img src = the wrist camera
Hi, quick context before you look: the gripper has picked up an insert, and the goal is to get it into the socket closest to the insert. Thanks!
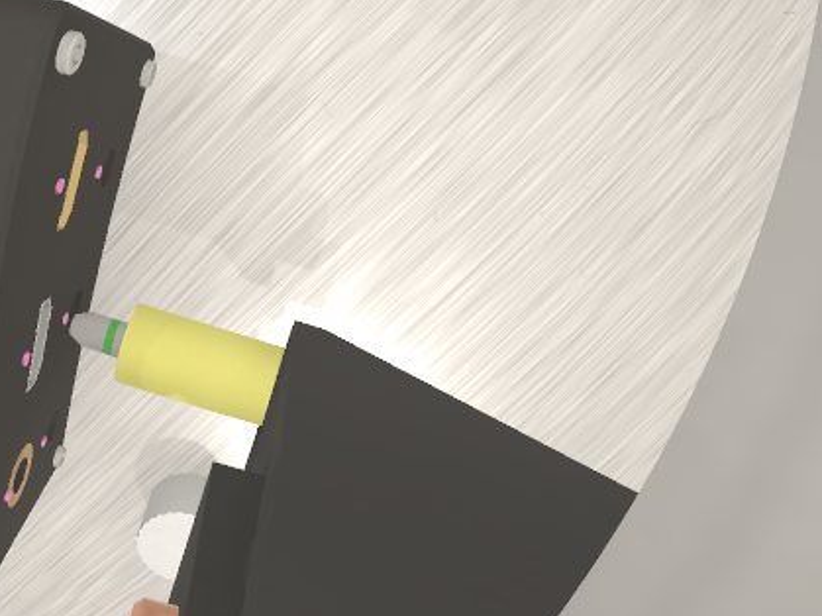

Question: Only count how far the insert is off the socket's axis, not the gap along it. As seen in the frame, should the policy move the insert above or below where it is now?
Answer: Above
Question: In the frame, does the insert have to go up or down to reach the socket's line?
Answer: It has to go up in the frame.
